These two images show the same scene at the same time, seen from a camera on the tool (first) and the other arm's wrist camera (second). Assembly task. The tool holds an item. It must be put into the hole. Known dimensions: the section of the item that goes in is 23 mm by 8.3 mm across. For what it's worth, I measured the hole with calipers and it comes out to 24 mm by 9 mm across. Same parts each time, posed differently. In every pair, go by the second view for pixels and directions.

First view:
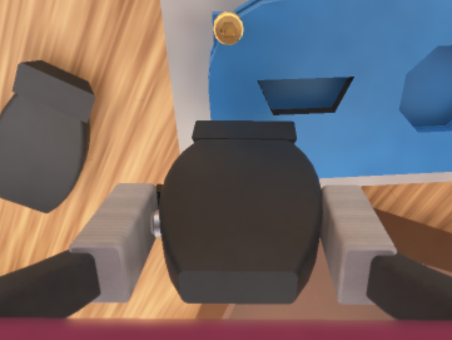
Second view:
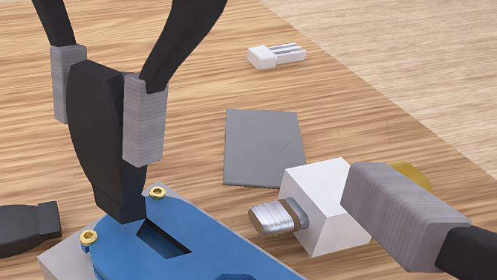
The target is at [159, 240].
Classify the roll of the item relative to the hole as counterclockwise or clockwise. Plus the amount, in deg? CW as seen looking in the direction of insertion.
clockwise, 1°
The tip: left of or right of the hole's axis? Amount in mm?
left, 14.5 mm
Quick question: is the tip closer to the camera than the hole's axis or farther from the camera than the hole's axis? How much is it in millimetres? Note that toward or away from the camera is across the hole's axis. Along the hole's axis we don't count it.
farther, 8.3 mm

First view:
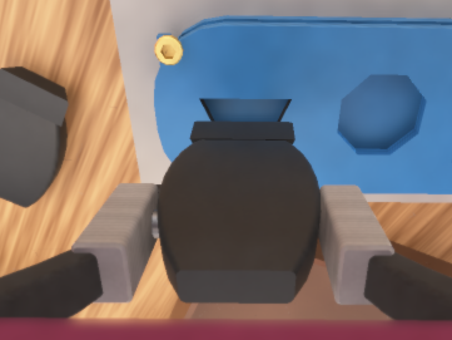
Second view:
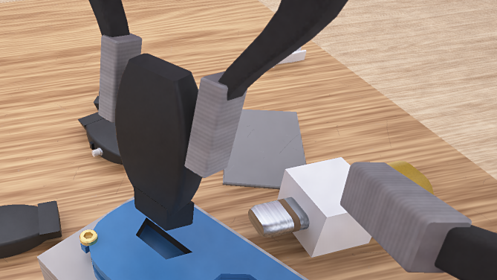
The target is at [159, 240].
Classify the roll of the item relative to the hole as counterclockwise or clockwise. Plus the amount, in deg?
0°
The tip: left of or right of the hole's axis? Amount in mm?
left, 0.1 mm
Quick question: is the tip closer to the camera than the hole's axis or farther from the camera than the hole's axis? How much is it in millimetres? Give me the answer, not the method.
farther, 0.2 mm
